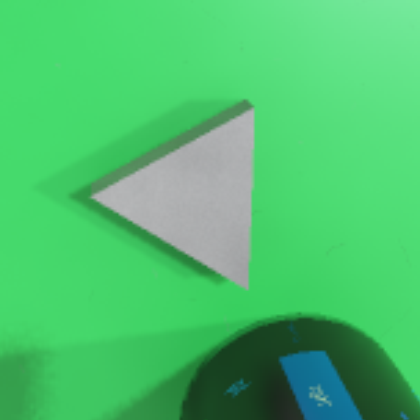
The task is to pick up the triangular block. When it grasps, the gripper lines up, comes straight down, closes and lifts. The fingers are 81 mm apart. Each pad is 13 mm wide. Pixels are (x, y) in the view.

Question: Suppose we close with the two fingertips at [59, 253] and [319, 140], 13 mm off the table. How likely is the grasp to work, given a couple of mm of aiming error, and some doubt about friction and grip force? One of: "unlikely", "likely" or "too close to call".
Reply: too close to call
